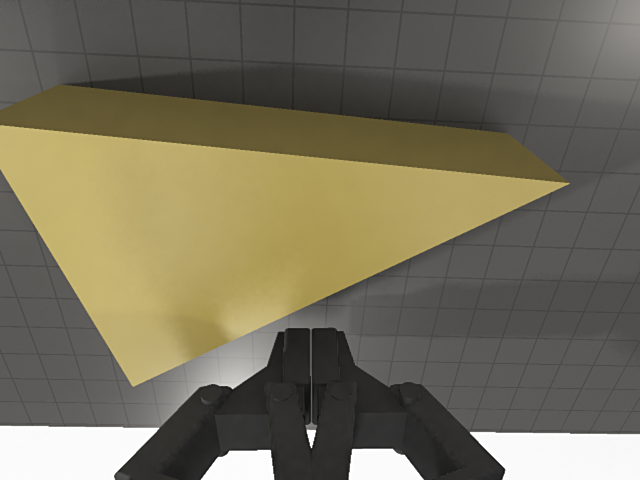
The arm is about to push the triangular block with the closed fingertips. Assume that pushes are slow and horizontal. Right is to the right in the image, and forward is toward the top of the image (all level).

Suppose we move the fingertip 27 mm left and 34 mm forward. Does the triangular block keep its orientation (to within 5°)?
No

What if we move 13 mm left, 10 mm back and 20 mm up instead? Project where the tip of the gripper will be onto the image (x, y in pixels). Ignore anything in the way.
(258, 437)

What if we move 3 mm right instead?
(322, 348)

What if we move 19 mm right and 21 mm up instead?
(392, 414)

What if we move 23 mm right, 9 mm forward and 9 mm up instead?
(404, 348)
